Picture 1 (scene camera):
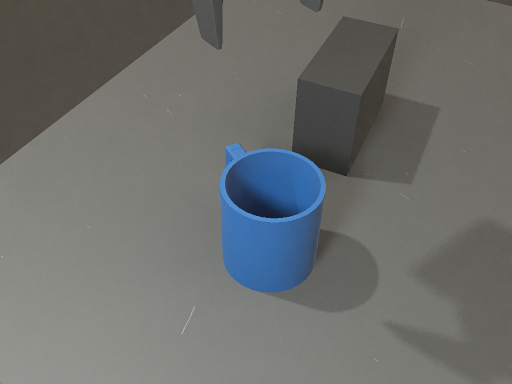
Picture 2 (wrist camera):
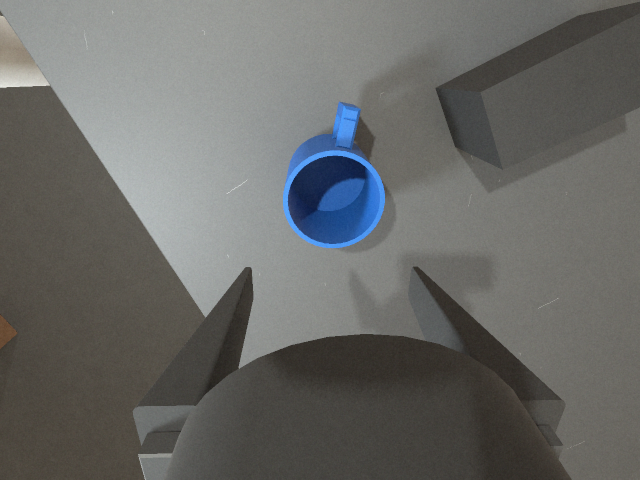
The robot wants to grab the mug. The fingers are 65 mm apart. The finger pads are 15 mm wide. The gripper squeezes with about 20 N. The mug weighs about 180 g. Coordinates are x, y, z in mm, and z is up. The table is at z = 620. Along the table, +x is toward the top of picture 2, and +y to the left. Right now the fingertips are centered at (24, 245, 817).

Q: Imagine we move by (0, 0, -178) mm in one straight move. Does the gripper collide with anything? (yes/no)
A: yes

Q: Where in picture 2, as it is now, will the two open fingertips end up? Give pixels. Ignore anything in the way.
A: (280, 175) and (357, 175)

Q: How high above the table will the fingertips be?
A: 19 mm

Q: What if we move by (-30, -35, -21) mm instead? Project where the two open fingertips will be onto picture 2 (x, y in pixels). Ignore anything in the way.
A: (334, 312) and (462, 311)

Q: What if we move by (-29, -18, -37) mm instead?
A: (299, 293) and (419, 292)

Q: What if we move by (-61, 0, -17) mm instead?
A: (265, 367) and (390, 366)

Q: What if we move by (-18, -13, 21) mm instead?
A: (283, 350) and (452, 348)

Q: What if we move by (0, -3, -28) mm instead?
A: (266, 252) and (400, 252)

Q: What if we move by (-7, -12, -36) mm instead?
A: (286, 257) and (413, 256)

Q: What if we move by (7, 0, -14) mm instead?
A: (256, 252) and (402, 252)

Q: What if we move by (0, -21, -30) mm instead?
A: (304, 249) and (436, 249)
